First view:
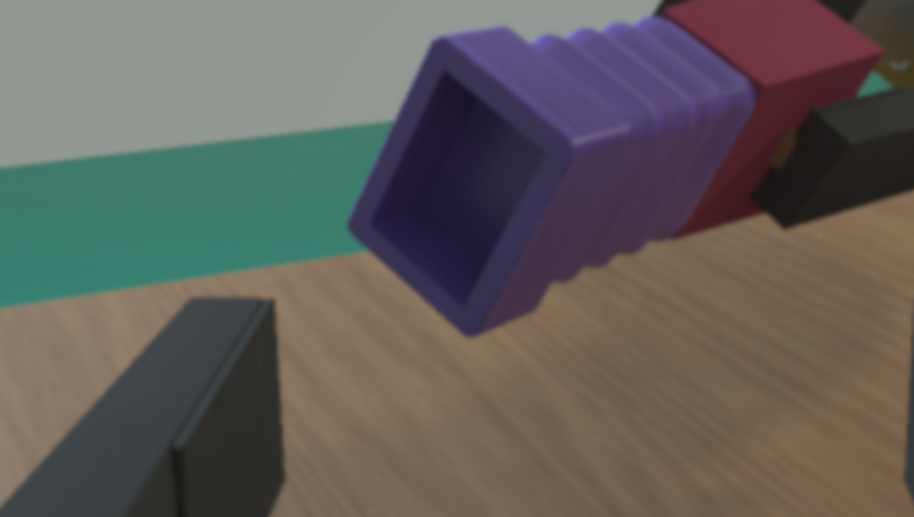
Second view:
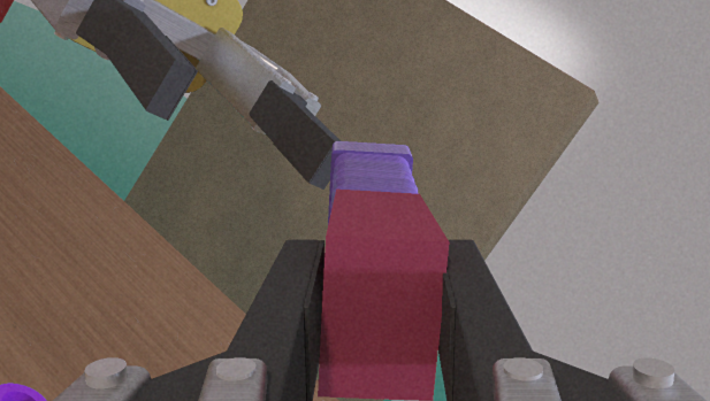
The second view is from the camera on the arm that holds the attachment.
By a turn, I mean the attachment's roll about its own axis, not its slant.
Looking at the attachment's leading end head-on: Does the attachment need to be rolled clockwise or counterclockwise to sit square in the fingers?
clockwise

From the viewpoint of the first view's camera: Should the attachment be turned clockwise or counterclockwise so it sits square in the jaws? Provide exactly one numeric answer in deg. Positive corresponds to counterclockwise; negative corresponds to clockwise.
-4

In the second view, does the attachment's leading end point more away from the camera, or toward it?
away

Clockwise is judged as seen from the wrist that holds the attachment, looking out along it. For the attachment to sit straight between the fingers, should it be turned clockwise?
no
